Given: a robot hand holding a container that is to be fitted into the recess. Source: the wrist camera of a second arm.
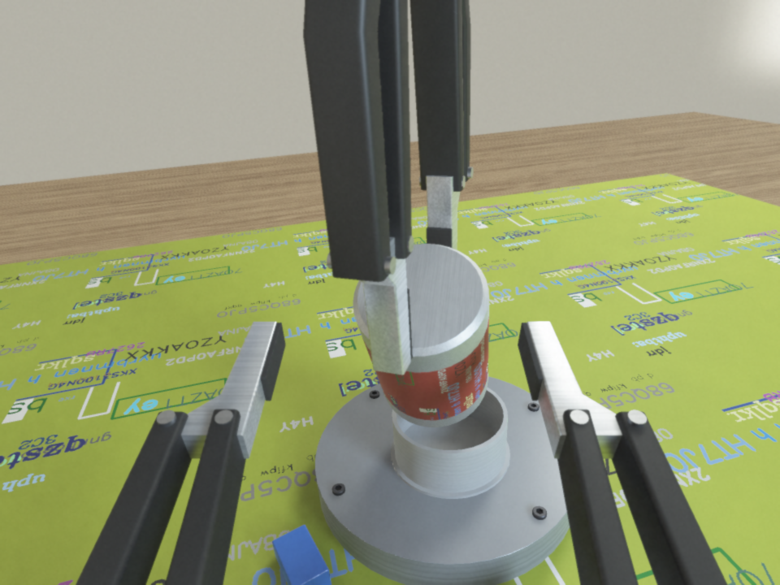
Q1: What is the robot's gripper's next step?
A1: Swing the container's top 3.3° right and 28.3° away from the camera, pivoting on its lower end. Move the container 6 mm right and 2 mm toward the camera. Then guide it straight in.
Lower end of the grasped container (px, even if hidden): (434, 377)
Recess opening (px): (449, 411)
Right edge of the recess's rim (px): (503, 411)
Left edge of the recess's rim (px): (396, 411)
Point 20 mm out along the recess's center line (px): (448, 376)
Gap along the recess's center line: 18 mm
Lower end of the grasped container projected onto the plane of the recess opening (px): (435, 409)
